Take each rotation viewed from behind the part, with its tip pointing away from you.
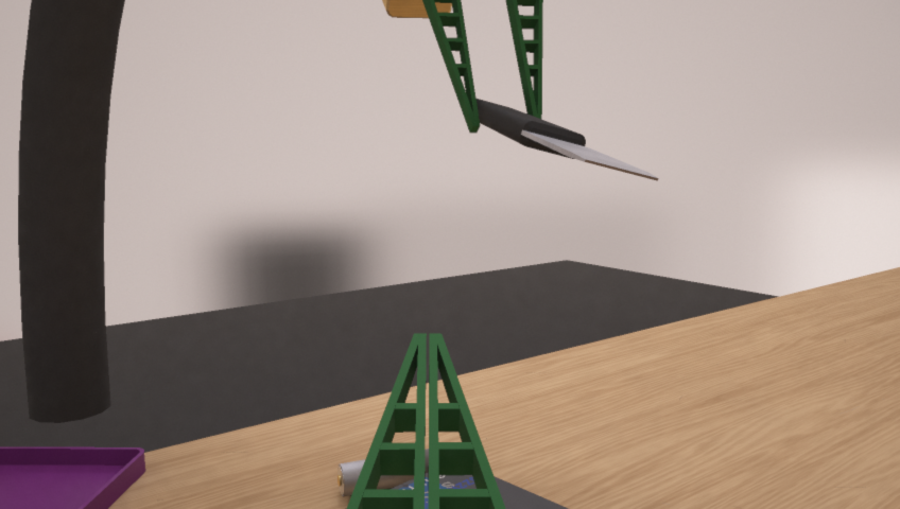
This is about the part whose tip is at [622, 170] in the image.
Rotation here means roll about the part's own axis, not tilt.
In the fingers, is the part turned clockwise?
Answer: No
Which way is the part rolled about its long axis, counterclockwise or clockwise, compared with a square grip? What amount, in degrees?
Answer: 14° counterclockwise
